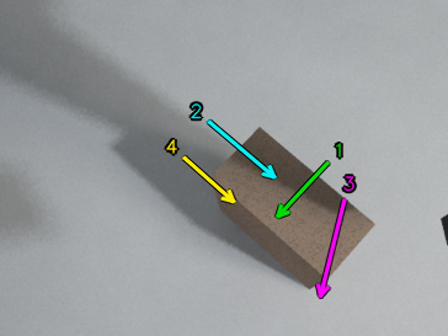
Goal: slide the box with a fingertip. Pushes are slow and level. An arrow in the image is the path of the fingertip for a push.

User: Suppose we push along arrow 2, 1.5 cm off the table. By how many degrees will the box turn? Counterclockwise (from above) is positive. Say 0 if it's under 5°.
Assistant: -14
